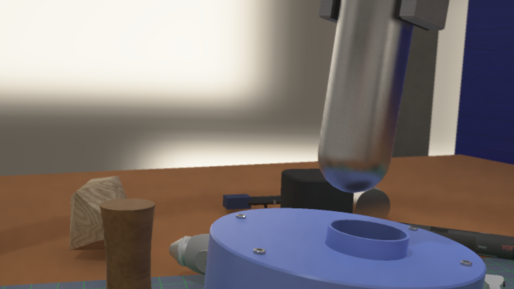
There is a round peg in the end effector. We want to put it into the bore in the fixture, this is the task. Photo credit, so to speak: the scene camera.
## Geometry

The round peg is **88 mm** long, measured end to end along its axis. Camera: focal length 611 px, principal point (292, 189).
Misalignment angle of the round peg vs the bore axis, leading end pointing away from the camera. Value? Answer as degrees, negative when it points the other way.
-3

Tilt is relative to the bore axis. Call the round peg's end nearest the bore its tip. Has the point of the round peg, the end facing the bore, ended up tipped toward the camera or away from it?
Toward the camera

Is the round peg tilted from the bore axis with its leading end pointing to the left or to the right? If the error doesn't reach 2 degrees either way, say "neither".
neither
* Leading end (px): (348, 191)
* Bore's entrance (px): (368, 229)
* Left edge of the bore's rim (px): (331, 223)
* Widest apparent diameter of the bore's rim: 77 px
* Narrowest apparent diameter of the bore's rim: 17 px
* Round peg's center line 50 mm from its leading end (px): (369, 60)
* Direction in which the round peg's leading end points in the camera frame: [-0.15, 0.98, 0.13]

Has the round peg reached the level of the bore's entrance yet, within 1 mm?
No
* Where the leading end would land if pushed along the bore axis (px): (343, 226)
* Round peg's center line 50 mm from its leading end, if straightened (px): (367, 59)
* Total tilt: 3 degrees
